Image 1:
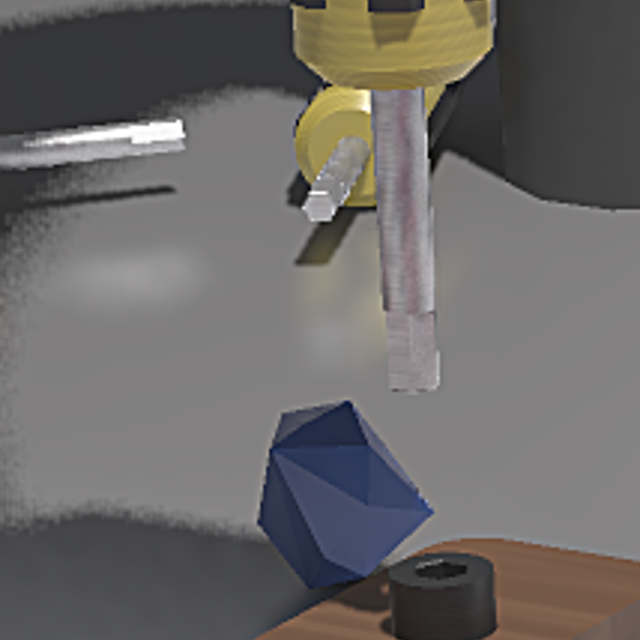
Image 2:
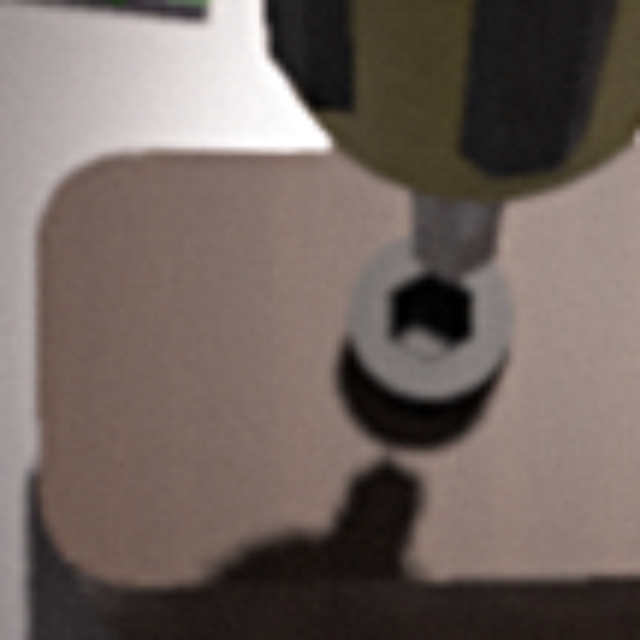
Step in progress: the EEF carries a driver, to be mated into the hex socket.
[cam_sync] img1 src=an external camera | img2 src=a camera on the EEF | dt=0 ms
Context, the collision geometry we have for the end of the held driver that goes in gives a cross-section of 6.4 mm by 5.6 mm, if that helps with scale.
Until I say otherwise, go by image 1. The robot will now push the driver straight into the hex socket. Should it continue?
Not yet. Shift the driver 0.18 cm right. Then guide it straight in.
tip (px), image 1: [414, 386]
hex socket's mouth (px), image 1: [441, 569]
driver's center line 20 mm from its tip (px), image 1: [405, 225]
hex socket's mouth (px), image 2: [431, 314]
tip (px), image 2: [453, 239]
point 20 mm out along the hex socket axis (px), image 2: [438, 231]
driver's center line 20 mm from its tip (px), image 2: [464, 134]
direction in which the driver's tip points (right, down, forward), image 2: [-0.01, 0.05, 1.00]
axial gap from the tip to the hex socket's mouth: 2.34 cm
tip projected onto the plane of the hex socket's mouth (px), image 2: [442, 334]
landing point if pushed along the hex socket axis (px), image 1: [426, 569]
